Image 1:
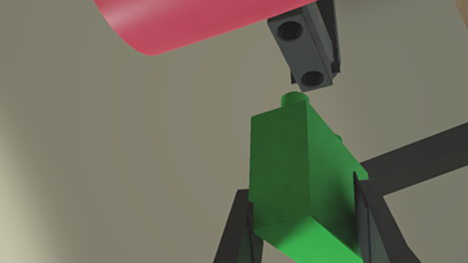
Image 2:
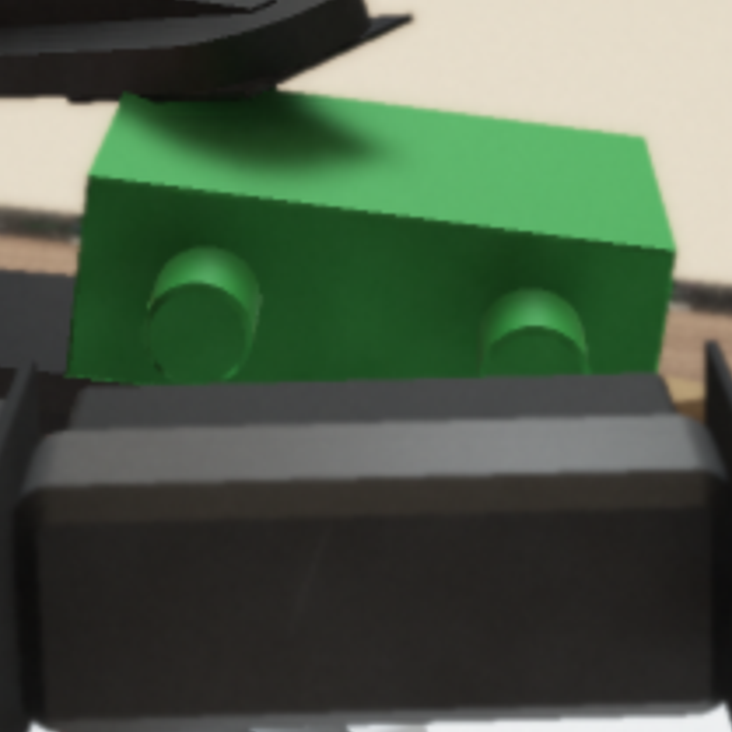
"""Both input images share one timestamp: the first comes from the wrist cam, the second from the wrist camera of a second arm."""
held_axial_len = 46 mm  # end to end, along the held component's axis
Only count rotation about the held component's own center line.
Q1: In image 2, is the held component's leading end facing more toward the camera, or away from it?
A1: Toward
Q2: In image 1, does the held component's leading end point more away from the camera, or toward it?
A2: Away
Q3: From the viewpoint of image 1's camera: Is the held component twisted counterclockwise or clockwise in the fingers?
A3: Counterclockwise
